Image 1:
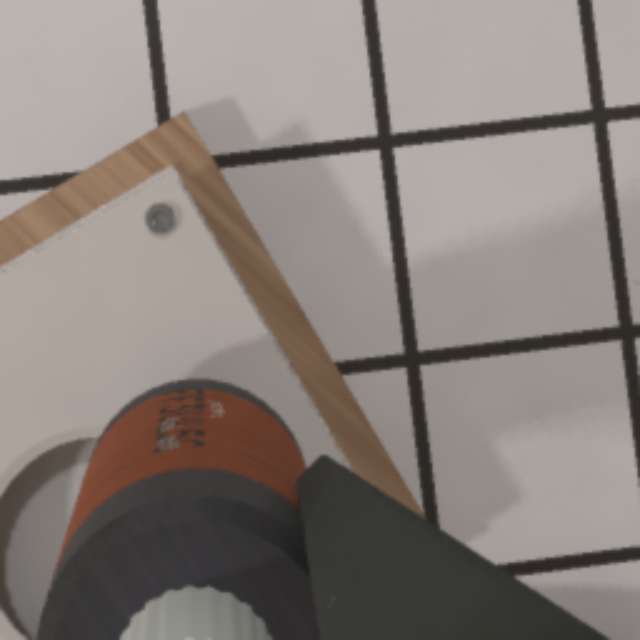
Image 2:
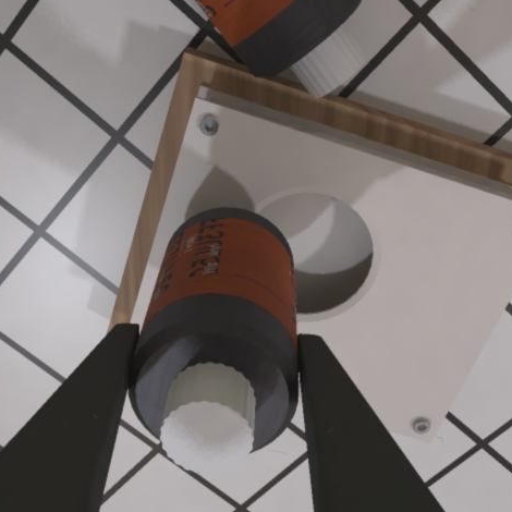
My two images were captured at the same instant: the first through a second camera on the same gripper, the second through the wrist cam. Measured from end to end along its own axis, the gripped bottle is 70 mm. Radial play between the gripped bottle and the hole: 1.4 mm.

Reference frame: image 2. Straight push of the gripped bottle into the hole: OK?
No. Swing the gripped bottle's back end 2 degrees nearer to the camera, pivoting on its leading end. Move the gripped bottle 20 mm to the right and 3 mm further from the camera. Then slide it straight in.
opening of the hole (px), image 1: [99, 553]
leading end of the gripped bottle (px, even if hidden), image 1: [197, 488]
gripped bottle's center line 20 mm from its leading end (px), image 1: [196, 535]
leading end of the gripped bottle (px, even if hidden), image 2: [229, 264]
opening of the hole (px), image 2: [306, 257]
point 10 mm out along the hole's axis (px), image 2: [307, 272]
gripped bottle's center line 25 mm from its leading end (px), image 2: [222, 312]
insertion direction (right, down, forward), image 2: [0.06, -0.45, 0.89]
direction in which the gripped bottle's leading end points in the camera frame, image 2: [0.07, -0.48, 0.87]
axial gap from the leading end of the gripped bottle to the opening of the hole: 11 mm
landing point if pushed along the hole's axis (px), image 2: [231, 248]
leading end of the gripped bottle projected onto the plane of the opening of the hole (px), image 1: [195, 465]
